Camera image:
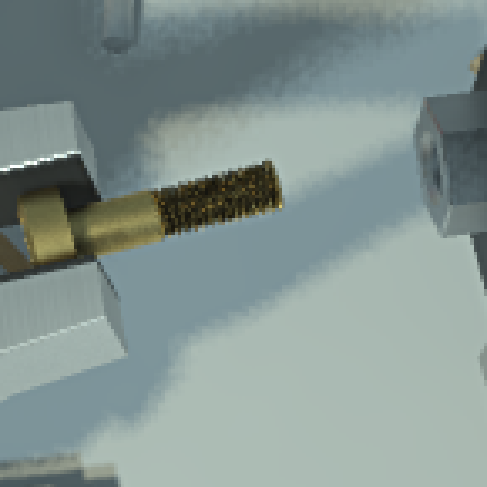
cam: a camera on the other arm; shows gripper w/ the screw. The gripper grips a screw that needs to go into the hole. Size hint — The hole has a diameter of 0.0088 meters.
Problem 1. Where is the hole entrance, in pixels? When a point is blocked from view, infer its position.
(431, 168)
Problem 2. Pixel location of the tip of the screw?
(276, 184)
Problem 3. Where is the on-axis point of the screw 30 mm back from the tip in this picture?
(77, 234)
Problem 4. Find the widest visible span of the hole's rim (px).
60 px
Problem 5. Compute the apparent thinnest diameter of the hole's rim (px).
14 px
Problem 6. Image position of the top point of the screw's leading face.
(270, 159)
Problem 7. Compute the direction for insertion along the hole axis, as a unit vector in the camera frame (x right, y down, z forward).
[0.99, -0.15, 0.08]
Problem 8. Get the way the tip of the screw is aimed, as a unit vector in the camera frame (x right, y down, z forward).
[0.96, -0.25, 0.11]
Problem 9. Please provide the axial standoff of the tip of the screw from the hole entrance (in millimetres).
23 mm
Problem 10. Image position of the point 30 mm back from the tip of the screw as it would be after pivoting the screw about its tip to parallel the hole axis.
(73, 215)
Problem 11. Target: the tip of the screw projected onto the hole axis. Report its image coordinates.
(278, 191)
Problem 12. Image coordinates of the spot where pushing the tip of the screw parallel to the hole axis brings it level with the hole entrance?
(427, 162)
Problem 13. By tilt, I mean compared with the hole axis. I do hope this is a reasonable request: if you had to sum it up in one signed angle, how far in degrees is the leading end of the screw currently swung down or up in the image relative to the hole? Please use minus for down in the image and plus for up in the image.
+5°
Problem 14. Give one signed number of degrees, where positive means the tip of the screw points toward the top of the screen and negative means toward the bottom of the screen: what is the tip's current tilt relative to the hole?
5
